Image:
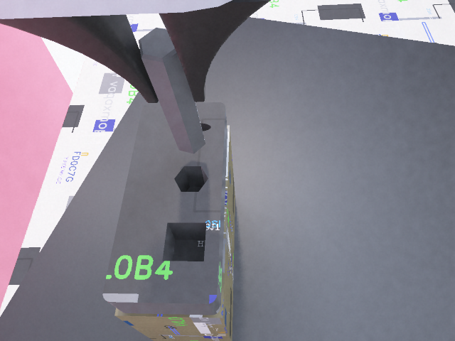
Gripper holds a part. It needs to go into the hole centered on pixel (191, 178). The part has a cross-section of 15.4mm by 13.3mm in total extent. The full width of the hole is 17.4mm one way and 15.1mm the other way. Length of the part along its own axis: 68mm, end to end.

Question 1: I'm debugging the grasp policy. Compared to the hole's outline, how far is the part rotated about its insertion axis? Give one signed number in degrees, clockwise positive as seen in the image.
16°
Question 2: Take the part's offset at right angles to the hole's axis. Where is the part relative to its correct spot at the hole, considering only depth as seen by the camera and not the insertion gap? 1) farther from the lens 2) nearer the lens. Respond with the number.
1
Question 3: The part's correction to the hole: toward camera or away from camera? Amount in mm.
Toward camera, 13.6 mm.
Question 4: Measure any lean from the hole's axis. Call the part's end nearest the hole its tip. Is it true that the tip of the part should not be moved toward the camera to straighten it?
No
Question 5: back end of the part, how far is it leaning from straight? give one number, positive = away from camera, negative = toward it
-9°
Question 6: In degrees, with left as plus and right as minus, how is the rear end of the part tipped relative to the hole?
+3°
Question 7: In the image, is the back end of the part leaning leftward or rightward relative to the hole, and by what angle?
Leftward, 3°
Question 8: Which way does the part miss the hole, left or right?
right
